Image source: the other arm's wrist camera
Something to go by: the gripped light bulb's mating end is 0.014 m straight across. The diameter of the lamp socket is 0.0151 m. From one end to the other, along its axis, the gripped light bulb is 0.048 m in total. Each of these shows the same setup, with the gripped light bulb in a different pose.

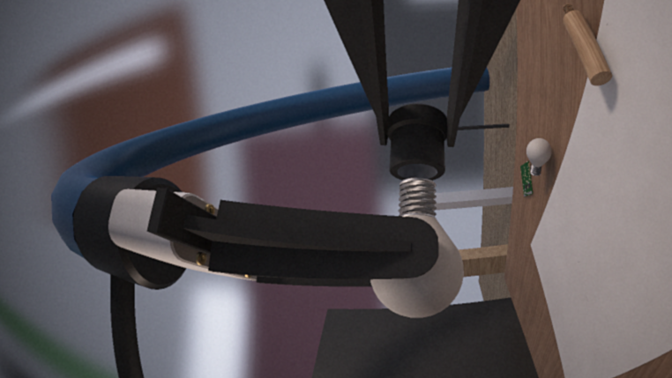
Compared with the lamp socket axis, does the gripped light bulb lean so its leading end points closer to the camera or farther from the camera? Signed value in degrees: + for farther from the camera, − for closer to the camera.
0.0
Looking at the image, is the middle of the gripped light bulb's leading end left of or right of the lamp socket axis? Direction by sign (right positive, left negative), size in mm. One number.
0.2

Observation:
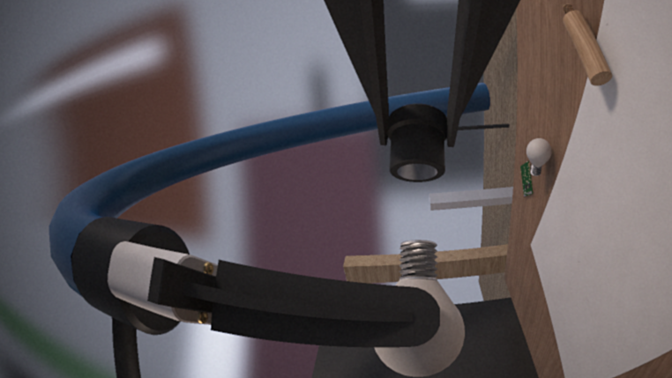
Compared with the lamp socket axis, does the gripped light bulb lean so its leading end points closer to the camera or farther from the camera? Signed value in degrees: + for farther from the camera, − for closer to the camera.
1.9
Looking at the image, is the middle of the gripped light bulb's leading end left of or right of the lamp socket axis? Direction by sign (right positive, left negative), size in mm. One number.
0.7

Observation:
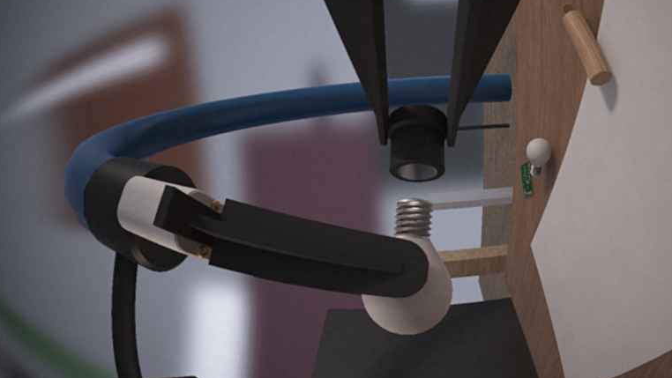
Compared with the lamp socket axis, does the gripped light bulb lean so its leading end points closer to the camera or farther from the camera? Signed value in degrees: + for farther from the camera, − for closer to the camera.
-5.8
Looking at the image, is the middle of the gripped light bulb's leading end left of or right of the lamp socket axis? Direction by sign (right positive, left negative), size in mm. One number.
-0.7

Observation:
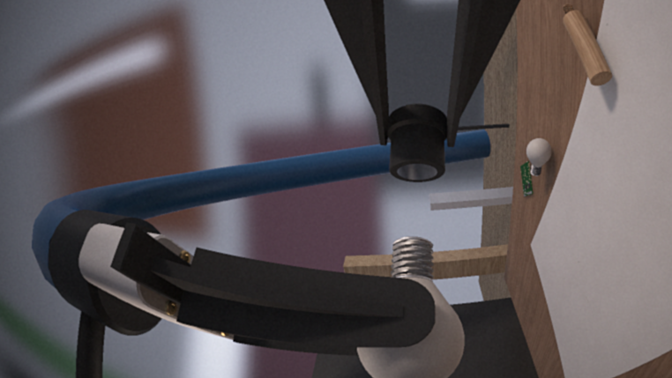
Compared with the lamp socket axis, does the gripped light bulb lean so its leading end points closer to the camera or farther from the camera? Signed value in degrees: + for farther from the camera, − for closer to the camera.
12.5
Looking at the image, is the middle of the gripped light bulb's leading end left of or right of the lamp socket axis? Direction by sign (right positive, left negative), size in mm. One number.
-1.2

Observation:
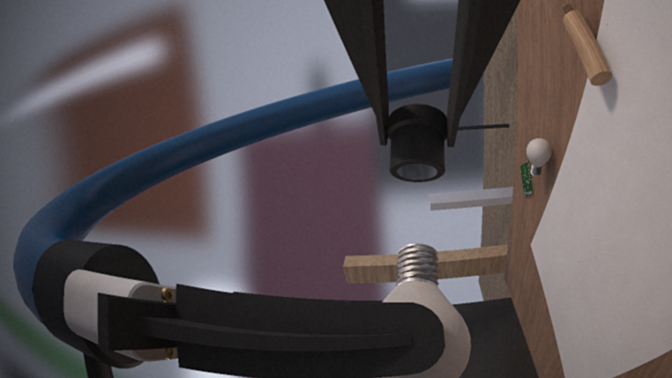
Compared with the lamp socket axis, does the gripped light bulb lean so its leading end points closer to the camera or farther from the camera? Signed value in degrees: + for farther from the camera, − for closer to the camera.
20.6
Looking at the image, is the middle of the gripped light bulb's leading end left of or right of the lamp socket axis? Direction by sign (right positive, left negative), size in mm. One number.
0.5

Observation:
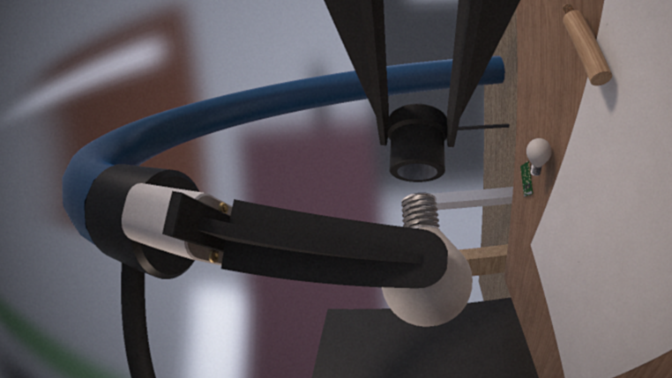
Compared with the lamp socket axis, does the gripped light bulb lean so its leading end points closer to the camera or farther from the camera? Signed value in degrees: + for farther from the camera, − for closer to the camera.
4.9
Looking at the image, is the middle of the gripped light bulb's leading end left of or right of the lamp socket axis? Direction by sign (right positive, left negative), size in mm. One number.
0.6

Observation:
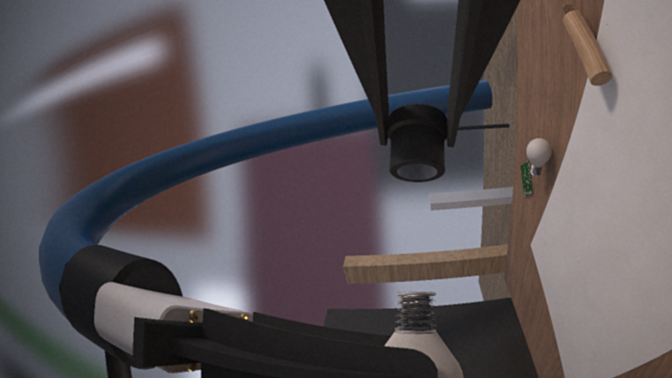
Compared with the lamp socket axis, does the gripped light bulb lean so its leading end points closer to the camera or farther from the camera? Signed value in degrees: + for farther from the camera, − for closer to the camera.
0.0
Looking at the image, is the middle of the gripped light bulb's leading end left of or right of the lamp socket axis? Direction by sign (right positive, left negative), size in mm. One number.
0.0

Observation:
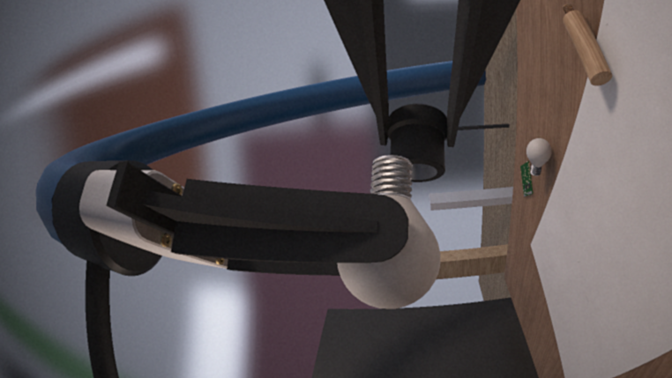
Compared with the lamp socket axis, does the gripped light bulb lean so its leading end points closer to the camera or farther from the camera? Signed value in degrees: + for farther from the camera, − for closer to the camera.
0.0
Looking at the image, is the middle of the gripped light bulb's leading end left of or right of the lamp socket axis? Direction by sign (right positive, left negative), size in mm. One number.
-9.0
